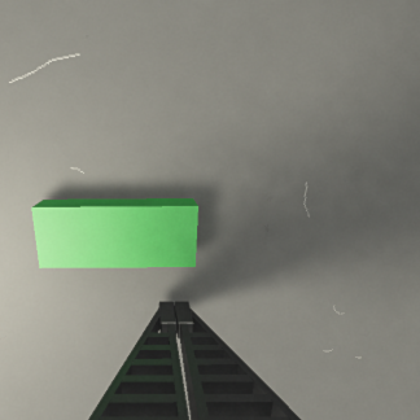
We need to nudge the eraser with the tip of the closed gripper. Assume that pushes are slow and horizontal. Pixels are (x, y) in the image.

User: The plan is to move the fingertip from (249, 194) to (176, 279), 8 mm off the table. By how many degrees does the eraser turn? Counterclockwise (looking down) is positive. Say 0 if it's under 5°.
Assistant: -26
